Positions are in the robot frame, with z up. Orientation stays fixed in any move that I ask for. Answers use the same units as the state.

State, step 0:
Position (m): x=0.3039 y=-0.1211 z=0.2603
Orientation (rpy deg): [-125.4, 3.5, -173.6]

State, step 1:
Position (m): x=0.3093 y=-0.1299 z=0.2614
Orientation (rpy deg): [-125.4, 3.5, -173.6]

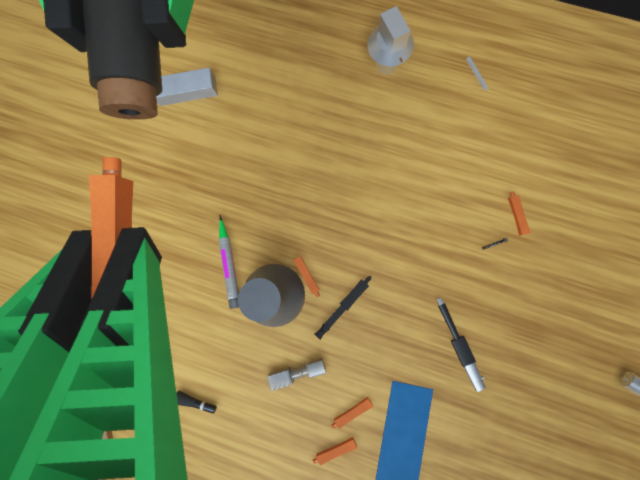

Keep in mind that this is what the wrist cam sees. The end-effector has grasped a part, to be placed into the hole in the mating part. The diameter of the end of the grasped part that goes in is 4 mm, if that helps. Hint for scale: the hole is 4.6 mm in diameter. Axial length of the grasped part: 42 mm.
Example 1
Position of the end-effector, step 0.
x=0.3039 y=-0.1211 z=0.2603
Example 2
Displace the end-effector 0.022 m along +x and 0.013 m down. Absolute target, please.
x=0.3313 y=-0.1299 z=0.2484
